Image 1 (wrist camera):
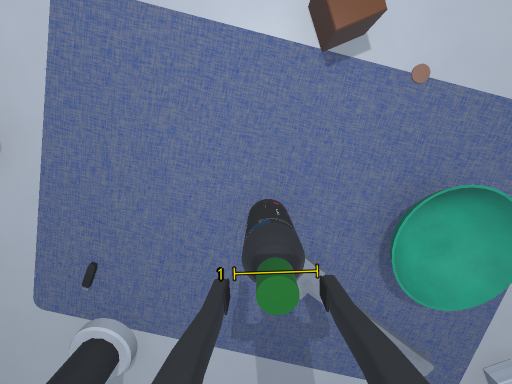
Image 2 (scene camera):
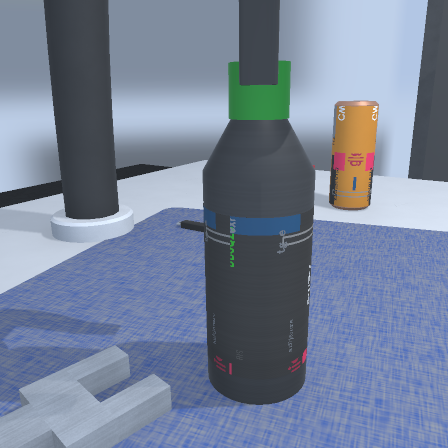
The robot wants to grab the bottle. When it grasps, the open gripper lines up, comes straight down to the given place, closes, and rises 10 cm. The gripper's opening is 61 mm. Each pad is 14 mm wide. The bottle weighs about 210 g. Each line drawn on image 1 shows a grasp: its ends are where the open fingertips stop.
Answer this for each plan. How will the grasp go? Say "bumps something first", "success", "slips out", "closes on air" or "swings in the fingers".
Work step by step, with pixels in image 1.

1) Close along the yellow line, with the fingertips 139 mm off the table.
Open fingertips: [234, 273] and [317, 271]
Way in: clear.
The fingers overlap it by 23 mm from their tips.
Width at the pads: 27 mm
Once gripped, the pads press on it head-on.
Weight: about 210 g
Center of mass: [270, 238], 3 mm horizontally from the middle of where it's gripped
The pads can hold that.
Answer: success
